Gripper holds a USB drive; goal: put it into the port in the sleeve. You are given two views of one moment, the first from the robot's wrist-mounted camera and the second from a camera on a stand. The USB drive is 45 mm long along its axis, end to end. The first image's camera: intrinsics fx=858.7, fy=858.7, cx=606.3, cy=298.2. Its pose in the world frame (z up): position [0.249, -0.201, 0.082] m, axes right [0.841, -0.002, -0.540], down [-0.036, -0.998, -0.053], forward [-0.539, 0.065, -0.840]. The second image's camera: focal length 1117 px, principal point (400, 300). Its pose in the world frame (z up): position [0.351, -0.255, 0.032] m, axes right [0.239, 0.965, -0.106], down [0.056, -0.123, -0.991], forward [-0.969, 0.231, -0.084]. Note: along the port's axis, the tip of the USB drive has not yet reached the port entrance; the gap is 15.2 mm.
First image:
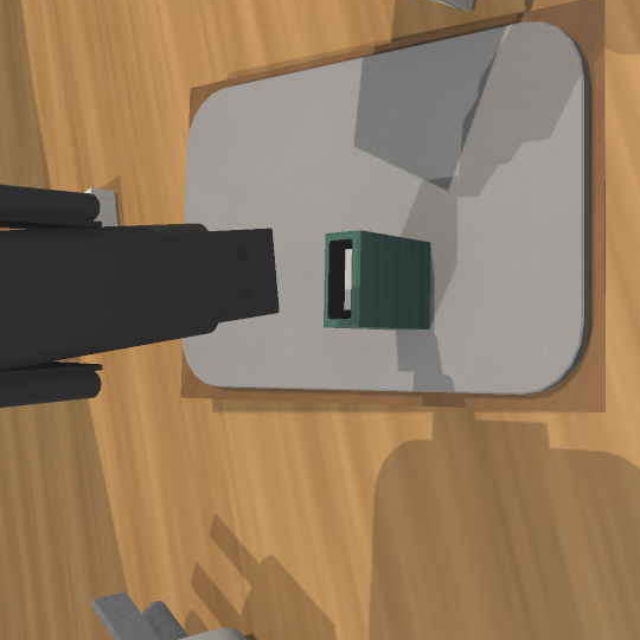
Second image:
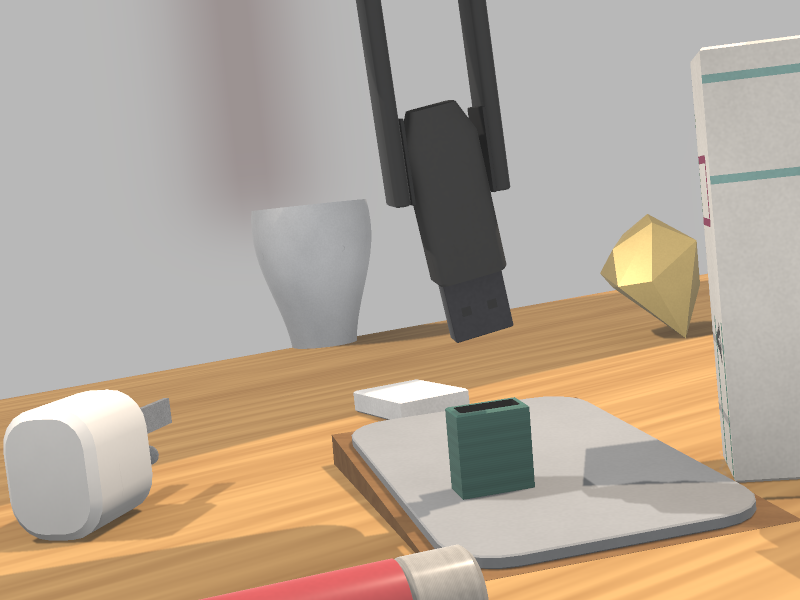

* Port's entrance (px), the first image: (340, 279)
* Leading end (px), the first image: (265, 270)
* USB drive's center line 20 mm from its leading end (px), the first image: (138, 284)
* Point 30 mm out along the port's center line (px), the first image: (164, 261)
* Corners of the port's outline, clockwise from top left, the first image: (329, 240), (352, 238), (351, 318), (327, 319)
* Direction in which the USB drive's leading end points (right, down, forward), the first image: [0.41, -0.11, 0.91]
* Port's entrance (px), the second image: (486, 406)
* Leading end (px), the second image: (482, 332)
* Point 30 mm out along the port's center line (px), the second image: (475, 257)
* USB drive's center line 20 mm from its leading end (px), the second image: (460, 235)
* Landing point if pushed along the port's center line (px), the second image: (488, 407)
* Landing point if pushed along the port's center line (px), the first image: (344, 279)
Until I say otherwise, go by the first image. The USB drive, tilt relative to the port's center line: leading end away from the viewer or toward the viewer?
Away
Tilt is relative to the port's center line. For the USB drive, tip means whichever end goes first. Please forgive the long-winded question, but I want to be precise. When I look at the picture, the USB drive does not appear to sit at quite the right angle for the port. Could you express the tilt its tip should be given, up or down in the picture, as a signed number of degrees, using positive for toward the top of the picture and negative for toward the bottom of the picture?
-9°
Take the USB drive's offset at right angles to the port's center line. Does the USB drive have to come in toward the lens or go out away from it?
out
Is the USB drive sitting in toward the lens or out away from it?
in
